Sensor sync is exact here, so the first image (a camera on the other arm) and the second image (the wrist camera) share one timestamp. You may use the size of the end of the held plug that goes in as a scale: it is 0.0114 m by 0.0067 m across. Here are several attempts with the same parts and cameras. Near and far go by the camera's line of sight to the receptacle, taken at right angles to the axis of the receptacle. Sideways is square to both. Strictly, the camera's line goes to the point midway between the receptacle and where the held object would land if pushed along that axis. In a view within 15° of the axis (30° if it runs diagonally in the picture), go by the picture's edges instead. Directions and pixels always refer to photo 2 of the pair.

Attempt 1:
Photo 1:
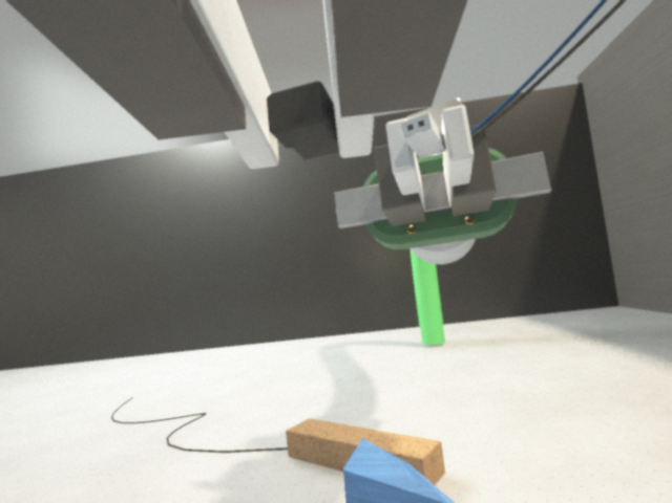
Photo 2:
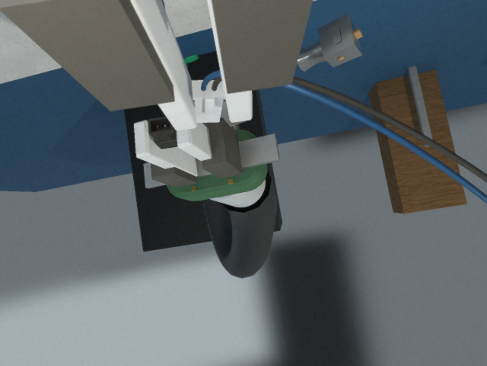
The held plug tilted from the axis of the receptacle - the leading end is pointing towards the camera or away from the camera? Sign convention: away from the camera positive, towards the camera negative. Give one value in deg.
7
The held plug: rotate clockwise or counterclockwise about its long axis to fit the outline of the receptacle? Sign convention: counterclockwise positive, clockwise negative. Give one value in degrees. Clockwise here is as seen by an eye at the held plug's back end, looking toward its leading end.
3
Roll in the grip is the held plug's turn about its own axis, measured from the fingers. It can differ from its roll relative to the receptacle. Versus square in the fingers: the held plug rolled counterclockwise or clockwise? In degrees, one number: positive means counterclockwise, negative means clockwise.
-3
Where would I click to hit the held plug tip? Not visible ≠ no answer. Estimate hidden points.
[207, 116]
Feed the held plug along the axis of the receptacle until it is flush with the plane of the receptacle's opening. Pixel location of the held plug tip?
[214, 135]
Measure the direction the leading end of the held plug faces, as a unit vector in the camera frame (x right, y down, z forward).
[-0.16, 0.16, 0.97]

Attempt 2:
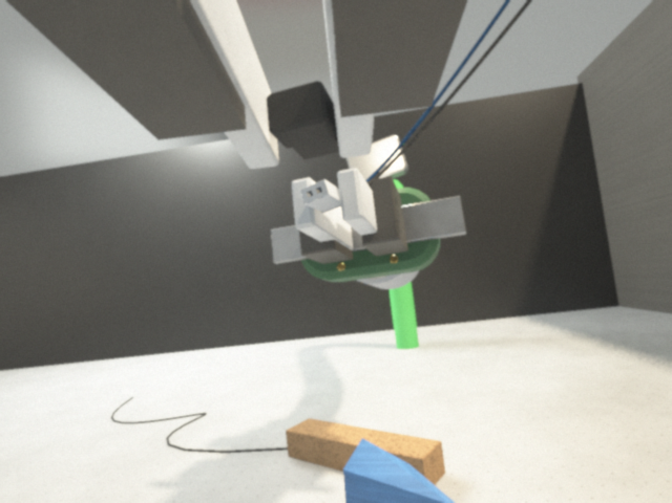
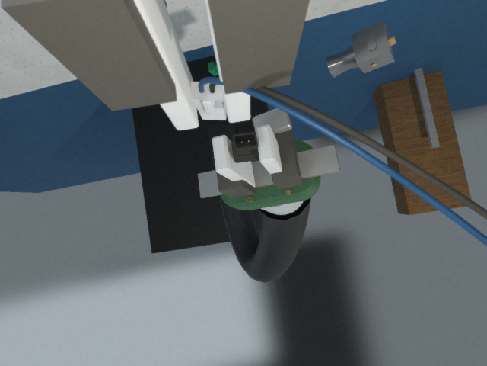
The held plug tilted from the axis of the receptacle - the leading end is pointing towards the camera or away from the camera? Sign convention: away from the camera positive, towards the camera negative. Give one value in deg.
7
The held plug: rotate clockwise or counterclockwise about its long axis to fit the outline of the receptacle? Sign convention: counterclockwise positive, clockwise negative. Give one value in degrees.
10
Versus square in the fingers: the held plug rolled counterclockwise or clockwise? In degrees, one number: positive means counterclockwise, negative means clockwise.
-10
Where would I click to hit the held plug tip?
[214, 113]
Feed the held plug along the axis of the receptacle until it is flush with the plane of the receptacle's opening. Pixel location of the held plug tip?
[221, 135]
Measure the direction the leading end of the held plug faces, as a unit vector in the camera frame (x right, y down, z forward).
[0.00, 0.07, 1.00]

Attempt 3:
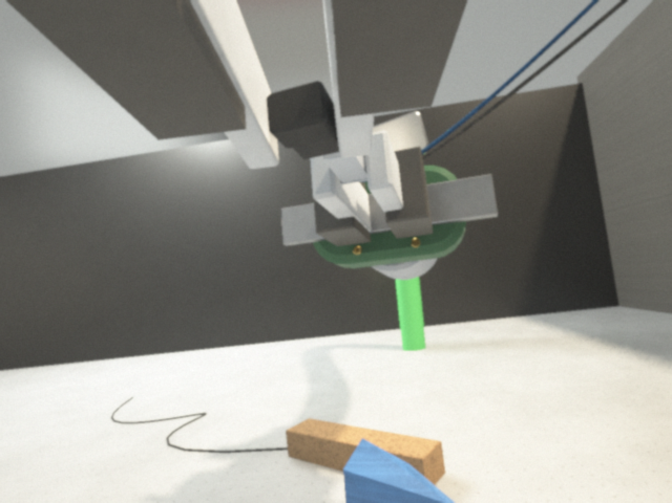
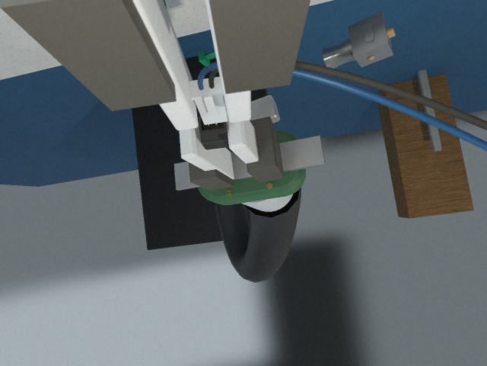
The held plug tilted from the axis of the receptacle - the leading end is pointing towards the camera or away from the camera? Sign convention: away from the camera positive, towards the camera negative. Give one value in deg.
0
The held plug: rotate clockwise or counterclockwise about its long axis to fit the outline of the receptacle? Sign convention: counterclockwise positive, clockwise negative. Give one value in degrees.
-2
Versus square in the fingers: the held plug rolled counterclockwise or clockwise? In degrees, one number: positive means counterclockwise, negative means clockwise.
0
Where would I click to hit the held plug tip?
[215, 116]
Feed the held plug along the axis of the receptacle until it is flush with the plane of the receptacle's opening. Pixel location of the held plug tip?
[217, 125]
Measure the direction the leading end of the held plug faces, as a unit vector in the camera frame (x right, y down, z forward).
[0.02, 0.19, 0.98]
